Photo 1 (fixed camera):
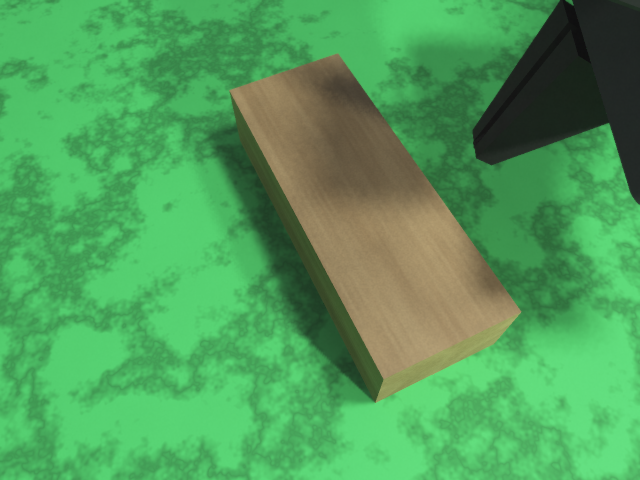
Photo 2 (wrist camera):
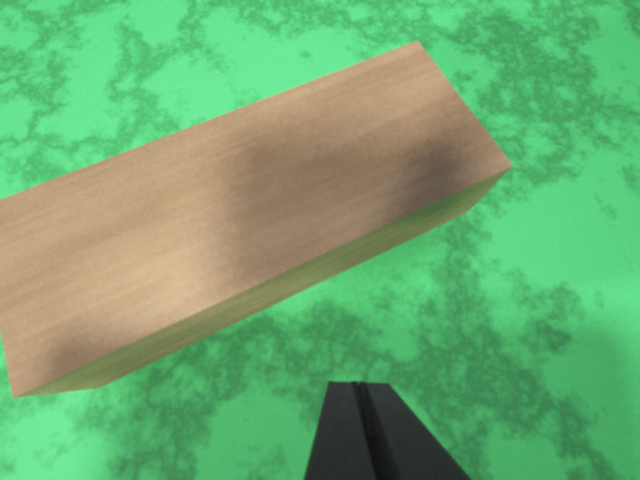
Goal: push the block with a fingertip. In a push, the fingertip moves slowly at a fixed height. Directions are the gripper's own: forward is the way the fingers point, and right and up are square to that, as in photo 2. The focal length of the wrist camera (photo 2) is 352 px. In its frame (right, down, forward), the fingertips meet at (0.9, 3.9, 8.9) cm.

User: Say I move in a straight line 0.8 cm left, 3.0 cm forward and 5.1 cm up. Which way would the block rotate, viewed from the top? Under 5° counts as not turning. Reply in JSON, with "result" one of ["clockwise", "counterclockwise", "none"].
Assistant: {"result": "counterclockwise"}
